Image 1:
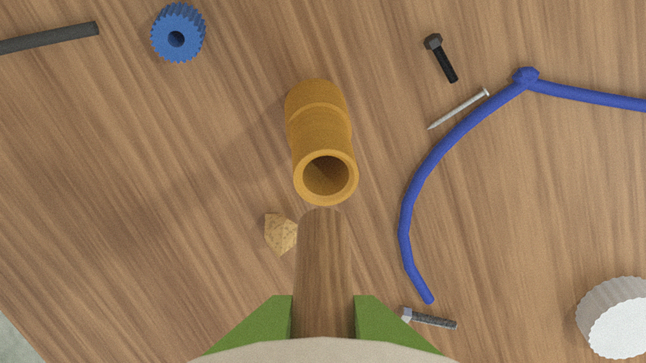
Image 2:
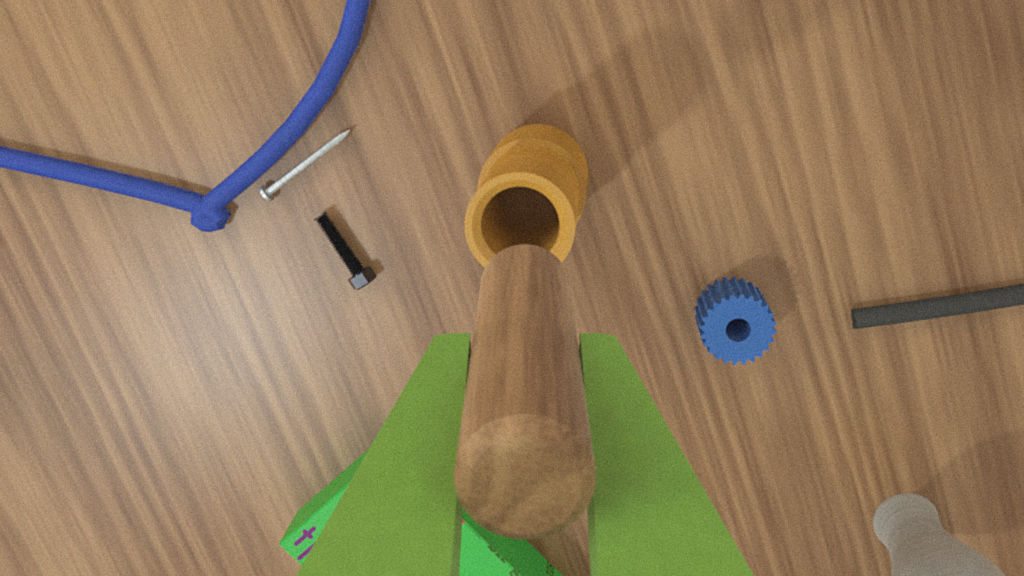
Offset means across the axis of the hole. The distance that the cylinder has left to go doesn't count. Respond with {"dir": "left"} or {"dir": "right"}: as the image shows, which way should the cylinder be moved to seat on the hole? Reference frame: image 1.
{"dir": "right"}

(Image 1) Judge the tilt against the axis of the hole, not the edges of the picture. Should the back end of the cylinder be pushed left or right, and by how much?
Right, 4°

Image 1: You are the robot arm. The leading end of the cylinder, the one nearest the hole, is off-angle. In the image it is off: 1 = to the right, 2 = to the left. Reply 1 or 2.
1

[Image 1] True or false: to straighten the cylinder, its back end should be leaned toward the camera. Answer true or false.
false

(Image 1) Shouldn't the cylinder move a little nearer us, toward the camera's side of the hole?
No
